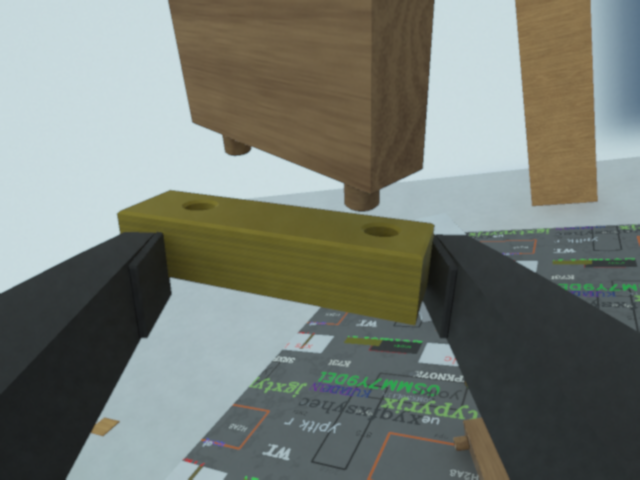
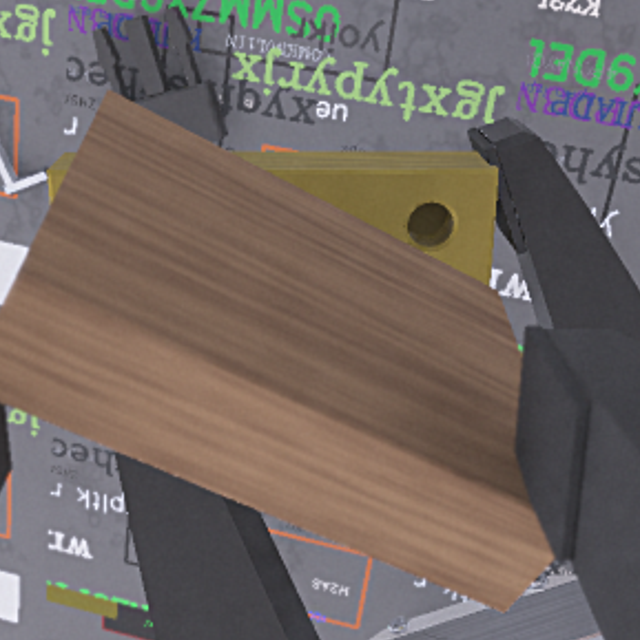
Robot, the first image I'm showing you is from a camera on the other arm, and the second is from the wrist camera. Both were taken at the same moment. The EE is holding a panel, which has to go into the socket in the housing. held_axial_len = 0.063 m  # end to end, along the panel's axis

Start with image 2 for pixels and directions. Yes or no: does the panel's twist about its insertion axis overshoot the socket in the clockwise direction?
Yes
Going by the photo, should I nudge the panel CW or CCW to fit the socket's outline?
Nudge it 29° CCW.
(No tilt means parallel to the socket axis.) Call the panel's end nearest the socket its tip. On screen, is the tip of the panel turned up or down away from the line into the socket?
up
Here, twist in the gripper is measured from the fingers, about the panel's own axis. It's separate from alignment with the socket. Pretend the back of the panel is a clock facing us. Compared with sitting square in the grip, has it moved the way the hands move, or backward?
It has moved the way the hands move, 29°.
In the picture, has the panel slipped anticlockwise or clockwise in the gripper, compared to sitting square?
clockwise
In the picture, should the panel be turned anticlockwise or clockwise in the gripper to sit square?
anticlockwise
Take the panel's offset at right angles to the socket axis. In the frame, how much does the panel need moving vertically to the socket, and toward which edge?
4.8 mm, toward the bottom edge
